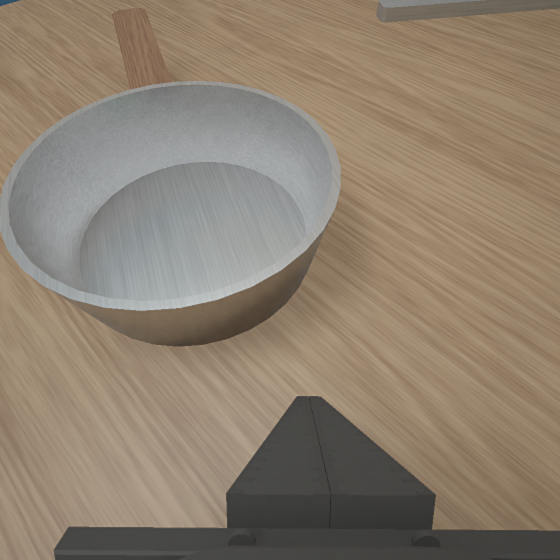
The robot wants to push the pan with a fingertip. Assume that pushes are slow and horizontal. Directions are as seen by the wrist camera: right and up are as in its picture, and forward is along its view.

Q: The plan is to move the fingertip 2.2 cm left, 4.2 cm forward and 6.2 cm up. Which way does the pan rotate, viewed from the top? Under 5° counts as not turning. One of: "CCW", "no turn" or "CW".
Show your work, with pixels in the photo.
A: The push goes from (308, 414) to (254, 250).
In the photo, it goes mostly up.
The center of mass is at (186, 204). Projected to the push's height, it's at (189, 215).
The push's line passes right of the center of mass.
Pushing up, right of the center of mass, turns it counterclockwise.
Answer: CCW

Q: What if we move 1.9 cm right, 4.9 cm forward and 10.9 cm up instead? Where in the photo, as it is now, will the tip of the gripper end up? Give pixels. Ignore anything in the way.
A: (338, 155)

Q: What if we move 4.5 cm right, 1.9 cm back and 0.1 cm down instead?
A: (458, 439)
